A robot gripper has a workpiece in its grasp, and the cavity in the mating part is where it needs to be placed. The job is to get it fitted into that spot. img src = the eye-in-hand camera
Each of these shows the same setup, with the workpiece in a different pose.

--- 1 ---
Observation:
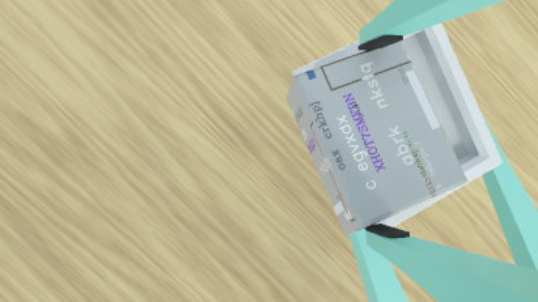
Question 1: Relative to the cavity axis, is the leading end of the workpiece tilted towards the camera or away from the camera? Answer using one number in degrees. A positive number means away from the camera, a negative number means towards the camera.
7
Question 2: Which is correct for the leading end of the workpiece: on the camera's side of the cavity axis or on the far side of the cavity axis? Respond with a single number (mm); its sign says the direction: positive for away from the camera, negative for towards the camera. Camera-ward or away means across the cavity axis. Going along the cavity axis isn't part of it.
-20.0
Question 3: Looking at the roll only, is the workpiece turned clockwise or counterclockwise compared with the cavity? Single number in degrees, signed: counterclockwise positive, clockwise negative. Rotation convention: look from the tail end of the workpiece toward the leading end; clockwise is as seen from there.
-6
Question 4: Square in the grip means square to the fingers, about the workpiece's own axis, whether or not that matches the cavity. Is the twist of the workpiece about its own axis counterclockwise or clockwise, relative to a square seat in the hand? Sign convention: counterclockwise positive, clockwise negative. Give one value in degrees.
19
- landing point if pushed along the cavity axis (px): (355, 146)

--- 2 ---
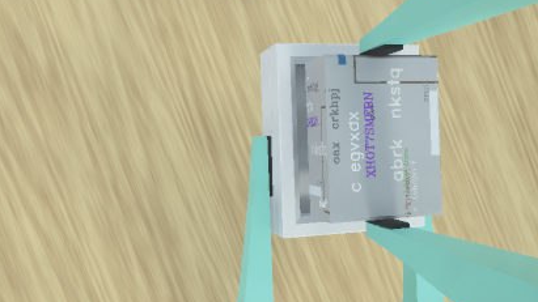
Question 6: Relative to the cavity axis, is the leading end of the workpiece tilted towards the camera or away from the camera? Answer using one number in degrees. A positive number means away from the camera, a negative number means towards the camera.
0
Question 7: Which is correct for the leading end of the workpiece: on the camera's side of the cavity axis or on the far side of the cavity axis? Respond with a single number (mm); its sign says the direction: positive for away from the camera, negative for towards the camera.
0.0
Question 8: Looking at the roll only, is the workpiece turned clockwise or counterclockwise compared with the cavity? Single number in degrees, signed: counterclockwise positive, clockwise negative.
0
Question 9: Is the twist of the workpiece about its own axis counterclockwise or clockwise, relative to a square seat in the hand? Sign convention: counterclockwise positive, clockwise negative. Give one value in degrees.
0
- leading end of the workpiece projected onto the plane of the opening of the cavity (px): (353, 138)

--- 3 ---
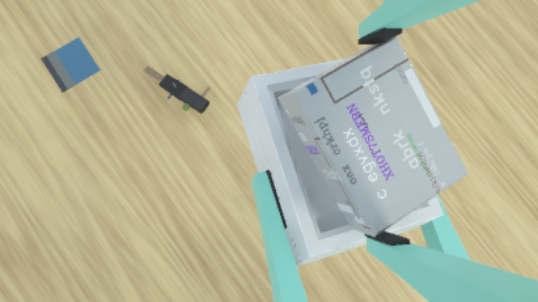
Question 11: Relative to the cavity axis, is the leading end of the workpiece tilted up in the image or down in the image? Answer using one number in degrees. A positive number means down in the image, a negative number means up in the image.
-19
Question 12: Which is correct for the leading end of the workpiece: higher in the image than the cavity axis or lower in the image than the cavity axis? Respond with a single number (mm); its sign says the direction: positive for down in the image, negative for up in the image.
-0.4
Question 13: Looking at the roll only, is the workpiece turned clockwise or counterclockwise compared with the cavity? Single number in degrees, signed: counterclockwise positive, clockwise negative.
17
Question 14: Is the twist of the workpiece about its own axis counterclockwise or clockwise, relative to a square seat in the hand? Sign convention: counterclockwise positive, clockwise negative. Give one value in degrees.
28
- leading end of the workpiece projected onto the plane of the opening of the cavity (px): (350, 145)

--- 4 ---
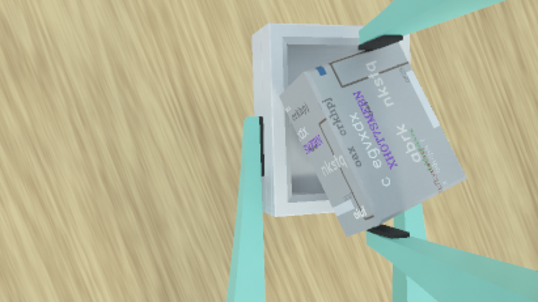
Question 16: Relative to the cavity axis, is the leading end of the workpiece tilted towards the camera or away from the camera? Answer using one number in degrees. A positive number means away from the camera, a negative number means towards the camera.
-7
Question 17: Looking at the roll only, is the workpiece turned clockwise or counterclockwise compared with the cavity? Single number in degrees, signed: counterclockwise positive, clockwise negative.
20
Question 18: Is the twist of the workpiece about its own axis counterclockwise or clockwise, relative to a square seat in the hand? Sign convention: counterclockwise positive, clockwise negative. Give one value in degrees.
19
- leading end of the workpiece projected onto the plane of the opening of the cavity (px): (346, 146)

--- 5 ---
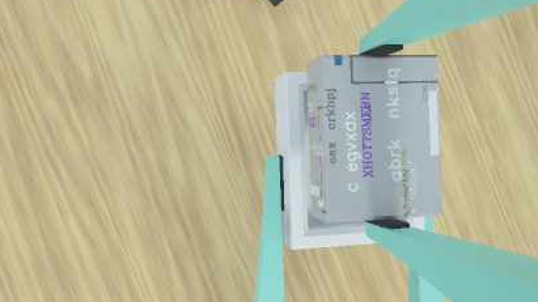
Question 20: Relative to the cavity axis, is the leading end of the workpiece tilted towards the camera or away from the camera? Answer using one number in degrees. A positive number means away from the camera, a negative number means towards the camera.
0
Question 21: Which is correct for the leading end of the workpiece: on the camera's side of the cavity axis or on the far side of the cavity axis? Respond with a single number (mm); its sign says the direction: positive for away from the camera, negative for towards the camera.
-5.0
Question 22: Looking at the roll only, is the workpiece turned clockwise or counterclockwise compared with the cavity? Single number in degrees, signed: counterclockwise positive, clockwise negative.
0
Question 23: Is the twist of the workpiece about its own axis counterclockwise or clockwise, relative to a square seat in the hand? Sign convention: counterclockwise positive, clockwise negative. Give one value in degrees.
0
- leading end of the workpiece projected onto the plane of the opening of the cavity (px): (343, 138)

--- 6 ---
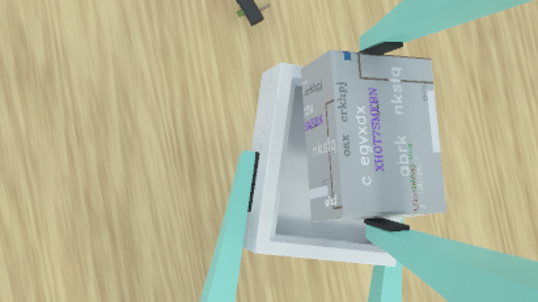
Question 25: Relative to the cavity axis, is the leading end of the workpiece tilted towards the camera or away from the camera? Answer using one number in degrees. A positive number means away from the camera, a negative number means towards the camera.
-8
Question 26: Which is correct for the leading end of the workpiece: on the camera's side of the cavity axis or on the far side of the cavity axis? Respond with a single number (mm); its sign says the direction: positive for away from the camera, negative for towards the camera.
1.2
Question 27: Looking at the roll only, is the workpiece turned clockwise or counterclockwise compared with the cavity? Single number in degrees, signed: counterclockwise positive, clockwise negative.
9
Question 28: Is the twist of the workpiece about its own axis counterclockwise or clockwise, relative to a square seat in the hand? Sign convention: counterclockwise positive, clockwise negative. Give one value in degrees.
-3
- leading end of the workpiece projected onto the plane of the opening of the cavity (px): (342, 146)

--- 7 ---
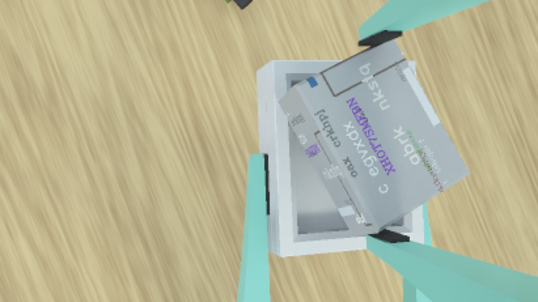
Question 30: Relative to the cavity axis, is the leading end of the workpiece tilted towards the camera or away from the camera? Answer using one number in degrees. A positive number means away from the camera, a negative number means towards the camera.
-1
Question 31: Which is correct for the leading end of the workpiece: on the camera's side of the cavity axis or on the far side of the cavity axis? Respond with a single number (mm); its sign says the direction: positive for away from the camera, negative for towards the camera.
1.5
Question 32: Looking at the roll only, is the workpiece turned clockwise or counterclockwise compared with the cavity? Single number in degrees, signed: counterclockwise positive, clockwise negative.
26
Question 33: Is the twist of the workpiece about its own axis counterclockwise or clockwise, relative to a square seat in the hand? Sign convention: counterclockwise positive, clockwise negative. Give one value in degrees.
25
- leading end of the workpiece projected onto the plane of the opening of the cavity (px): (354, 143)

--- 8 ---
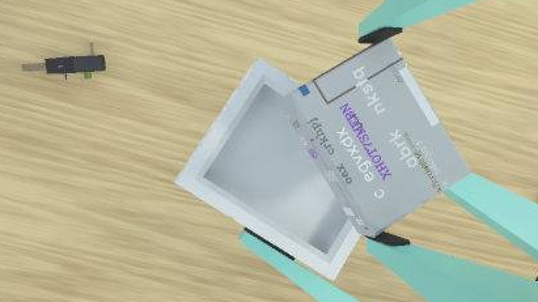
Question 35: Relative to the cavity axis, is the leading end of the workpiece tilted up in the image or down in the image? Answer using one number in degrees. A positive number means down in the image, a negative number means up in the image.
2
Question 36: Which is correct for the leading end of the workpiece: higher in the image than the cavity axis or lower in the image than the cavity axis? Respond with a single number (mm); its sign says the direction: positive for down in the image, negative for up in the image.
-8.8
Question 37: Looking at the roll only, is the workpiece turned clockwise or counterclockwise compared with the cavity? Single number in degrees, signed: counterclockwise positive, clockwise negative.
-26
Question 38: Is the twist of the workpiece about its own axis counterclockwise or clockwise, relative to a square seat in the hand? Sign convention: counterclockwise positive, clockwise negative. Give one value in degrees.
29
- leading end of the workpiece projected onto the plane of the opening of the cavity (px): (351, 142)
